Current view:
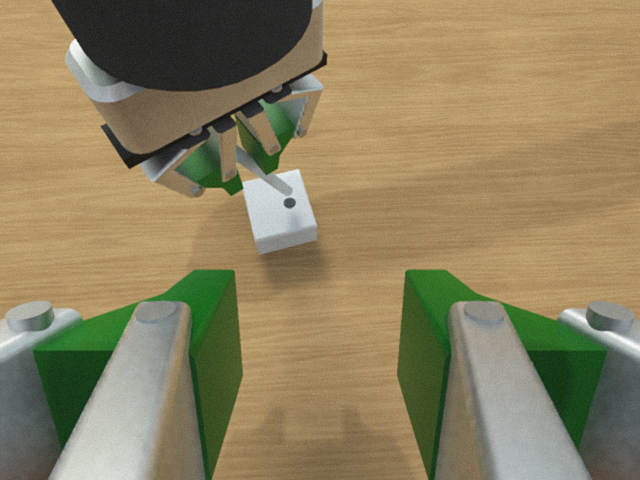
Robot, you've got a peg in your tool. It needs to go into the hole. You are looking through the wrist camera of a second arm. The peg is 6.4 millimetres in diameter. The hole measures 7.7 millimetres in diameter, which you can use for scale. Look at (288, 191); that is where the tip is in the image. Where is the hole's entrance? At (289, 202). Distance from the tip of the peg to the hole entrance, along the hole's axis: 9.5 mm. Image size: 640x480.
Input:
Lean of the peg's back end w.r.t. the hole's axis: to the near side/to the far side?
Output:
near side

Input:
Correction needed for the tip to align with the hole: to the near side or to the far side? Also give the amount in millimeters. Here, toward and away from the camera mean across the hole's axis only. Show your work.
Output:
Tip at (288, 191), hole at (289, 202)
Gap along the axis ≈ 9.5 mm
Pushed straight in, it lands at (289, 199)
Its miss has a component of 3.4 px to the far side
Scale that way ≈ 1.42 px/mm
Offset = 3.4 / 1.42 = 2.4 mm
Answer: near side, 2.4 mm

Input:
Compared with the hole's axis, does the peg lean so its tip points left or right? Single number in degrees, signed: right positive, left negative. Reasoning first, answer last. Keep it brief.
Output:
Tip at (288, 191)
50 mm back along its center line: (241, 156)
If it were straight, that would be at (281, 134)
The difference has a component of 42.4 px left
At about 2.14 px/mm, that's 42.4 / 2.14 = 19.8 mm
Its back end leans asin(19.8 / 50) = 23° that way, so its tip points right
Answer: 23

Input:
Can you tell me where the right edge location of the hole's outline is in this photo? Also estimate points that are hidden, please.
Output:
(295, 202)

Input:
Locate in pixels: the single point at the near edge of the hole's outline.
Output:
(290, 208)

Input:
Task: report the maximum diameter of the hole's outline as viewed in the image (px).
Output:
13 px

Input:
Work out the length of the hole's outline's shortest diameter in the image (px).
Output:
11 px

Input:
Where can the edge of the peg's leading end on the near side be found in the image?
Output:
(288, 196)

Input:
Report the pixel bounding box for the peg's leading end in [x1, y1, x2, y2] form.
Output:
[283, 186, 292, 196]
